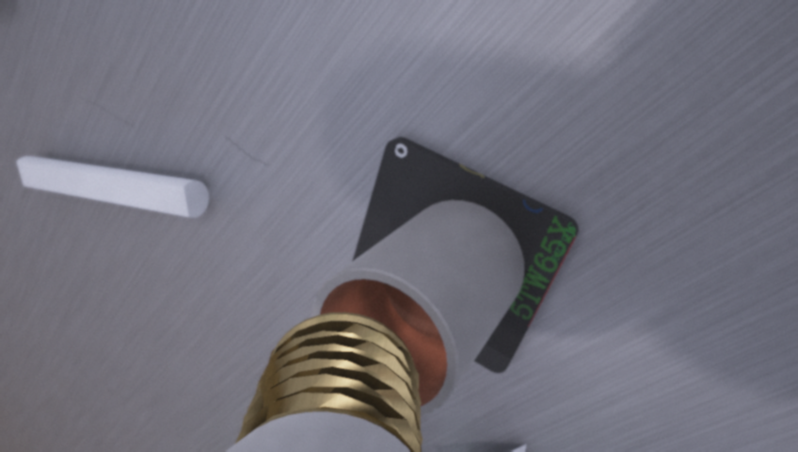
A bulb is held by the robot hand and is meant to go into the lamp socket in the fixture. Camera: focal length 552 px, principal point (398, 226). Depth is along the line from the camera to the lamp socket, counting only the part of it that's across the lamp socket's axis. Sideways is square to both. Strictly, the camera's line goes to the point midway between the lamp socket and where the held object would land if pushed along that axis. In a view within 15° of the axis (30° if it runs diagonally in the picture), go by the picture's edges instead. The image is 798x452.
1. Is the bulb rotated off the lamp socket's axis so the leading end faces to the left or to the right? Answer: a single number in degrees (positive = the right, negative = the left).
-20

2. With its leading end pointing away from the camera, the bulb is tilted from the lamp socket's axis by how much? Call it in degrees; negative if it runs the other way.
20

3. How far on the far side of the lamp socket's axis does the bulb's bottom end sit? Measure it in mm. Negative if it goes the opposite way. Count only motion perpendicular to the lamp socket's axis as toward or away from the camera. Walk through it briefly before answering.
Leading end at (342, 375), lamp socket at (379, 346)
Gap along the axis ≈ 11.3 mm
Pushed straight in, it lands at (375, 342)
Its miss has a component of 0.4 px nearer to the camera
Scale that way ≈ 3.89 px/mm
Offset = 0.4 / 3.89 = 0.1 mm
Answer: -0.1
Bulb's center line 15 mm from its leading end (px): (333, 436)
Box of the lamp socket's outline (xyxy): [319, 279, 447, 409]
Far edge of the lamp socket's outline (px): (344, 381)
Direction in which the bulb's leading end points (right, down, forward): [0.00, -0.33, 0.94]
